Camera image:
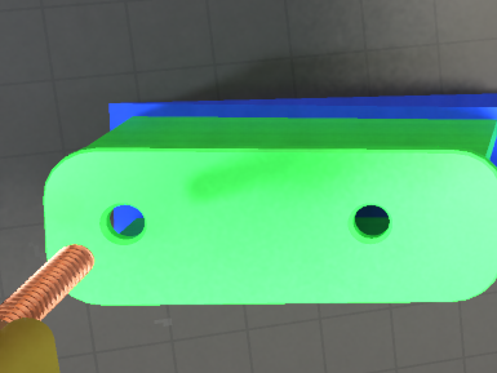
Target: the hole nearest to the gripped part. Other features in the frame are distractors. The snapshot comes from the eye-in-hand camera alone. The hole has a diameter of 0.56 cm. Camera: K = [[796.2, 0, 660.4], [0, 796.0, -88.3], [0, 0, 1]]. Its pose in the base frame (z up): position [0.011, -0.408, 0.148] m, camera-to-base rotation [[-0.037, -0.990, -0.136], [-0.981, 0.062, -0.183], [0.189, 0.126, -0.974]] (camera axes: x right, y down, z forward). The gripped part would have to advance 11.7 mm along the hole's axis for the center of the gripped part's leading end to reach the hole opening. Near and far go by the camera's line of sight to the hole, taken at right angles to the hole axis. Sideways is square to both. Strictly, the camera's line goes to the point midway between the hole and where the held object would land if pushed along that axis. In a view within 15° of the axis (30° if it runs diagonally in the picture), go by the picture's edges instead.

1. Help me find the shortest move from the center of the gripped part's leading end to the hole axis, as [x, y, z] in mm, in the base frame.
[-1.1, 0.5, 0.0]

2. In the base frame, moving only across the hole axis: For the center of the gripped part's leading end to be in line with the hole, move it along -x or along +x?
-x

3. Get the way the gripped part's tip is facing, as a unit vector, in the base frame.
[0.05, -0.11, -0.99]

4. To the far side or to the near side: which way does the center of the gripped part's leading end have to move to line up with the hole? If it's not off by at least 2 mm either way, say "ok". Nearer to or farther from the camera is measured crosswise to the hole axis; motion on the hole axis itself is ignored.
ok

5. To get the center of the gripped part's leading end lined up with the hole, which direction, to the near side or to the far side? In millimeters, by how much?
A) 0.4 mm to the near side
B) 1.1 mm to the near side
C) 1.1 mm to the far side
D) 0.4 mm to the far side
C

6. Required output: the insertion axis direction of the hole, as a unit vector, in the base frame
[-0.01, -0.11, -0.99]
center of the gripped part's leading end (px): (76, 259)
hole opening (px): (123, 224)
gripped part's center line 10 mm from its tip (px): (26, 307)
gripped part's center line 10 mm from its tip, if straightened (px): (25, 303)
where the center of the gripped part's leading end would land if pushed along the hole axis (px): (126, 216)
